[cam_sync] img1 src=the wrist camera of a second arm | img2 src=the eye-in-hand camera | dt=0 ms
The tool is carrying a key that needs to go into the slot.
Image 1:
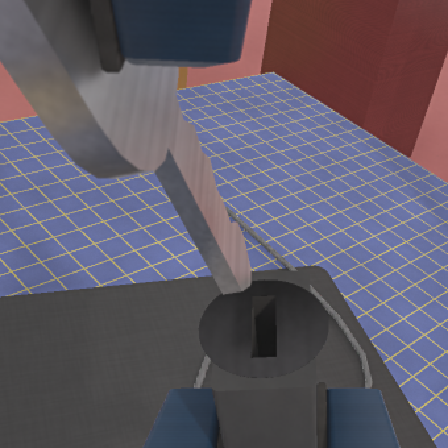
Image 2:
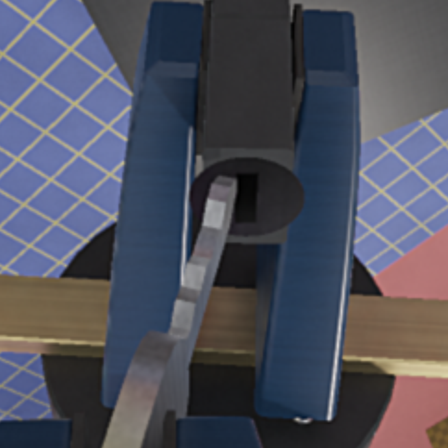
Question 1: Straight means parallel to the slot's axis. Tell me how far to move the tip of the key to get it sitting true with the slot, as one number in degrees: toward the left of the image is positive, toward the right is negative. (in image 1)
13°
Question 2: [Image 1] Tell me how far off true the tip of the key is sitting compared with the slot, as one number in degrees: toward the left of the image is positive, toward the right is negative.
-13°
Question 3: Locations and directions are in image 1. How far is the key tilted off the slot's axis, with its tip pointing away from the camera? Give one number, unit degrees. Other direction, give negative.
6
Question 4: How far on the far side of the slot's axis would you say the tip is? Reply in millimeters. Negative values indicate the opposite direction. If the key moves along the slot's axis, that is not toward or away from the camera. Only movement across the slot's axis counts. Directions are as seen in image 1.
5
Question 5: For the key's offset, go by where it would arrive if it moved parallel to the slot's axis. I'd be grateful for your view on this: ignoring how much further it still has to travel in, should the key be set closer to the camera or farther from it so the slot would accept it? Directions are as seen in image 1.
closer
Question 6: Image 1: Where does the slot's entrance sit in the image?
(264, 325)
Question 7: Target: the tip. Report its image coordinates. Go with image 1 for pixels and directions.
(241, 278)
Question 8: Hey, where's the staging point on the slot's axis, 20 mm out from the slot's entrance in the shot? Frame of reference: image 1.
(249, 177)
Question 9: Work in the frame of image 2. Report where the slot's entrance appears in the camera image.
(246, 198)
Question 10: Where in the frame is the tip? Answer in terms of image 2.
(227, 183)
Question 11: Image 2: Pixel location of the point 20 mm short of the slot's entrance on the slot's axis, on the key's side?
(244, 330)
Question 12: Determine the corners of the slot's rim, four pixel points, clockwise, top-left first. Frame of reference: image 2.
(236, 172), (258, 173), (256, 222), (235, 222)
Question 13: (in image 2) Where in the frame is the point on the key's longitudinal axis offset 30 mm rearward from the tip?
(157, 413)
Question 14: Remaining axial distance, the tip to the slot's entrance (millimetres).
2 mm
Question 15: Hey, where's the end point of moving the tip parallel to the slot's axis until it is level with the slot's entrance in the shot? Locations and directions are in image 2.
(227, 168)
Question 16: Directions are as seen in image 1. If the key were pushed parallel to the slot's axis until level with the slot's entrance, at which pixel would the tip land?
(243, 293)
